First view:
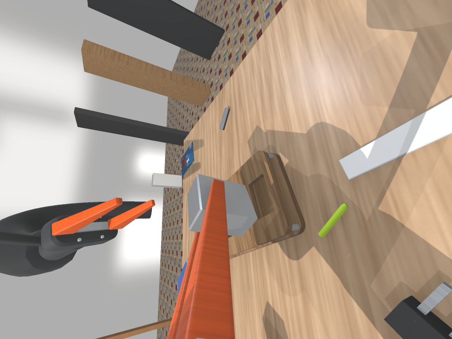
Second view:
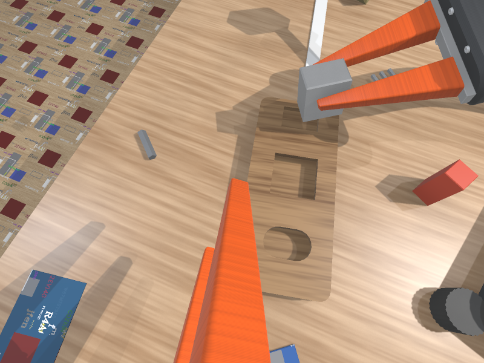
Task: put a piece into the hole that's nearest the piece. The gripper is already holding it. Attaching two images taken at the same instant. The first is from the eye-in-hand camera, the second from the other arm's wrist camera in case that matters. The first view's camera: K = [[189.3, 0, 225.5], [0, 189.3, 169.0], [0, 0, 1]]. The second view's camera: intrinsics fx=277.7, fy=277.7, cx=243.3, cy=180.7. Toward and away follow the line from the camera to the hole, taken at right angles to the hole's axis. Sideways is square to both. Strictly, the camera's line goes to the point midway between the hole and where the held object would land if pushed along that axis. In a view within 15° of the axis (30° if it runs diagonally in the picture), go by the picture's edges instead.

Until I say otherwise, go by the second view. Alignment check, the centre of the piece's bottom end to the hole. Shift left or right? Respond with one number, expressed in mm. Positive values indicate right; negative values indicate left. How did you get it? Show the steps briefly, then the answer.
Leading end at (318, 108), hole at (300, 118)
Gap along the axis ≈ 21.8 mm
Pushed straight in, it lands at (313, 121)
Its miss has a component of 12.6 px right
Scale that way ≈ 0.94 px/mm
Offset = 12.6 / 0.94 = 13.4 mm
Final answer: -13.4
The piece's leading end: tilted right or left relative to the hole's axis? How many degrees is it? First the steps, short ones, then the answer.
Leading end at (318, 108)
30 mm back along its center line: (322, 88)
If it were straight, that would be at (327, 88)
The difference has a component of 4.9 px left
At about 1.13 px/mm, that's 4.9 / 1.13 = 4.3 mm
Its back end leans asin(4.3 / 30) = 8° that way, so its leading end points right
Final answer: Right, 8 degrees
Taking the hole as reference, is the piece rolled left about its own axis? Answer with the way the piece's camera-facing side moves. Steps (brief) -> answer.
Across its leading end, its midline runs from (301, 112) to (336, 104)
Matched to the hole, that would run from (300, 107) to (337, 109)
So it's rolled about 18° right
Final answer: No
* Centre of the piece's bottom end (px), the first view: (244, 209)
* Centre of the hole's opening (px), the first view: (260, 196)
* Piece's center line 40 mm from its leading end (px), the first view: (203, 202)
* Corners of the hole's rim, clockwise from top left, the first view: (248, 185), (262, 173), (274, 210), (257, 220)
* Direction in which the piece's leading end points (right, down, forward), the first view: [0.88, 0.24, 0.41]
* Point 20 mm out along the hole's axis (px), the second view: (304, 107)
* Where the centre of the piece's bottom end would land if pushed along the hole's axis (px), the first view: (263, 210)
